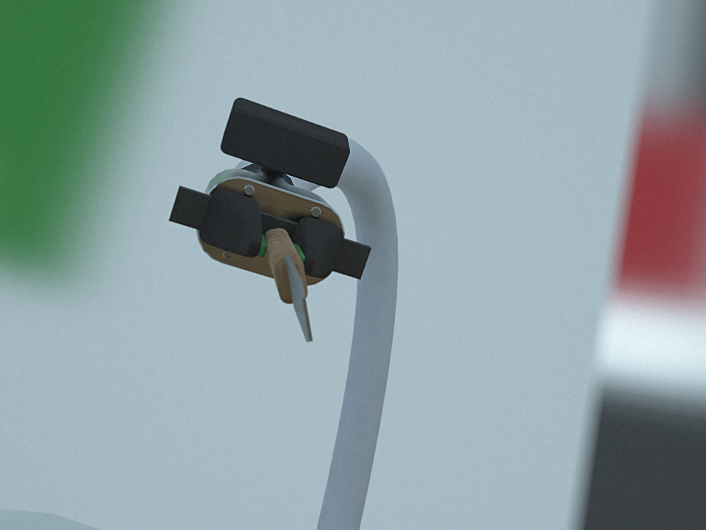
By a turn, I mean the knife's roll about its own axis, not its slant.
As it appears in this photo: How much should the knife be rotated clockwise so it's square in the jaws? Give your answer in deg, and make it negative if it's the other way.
28
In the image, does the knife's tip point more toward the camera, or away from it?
Toward
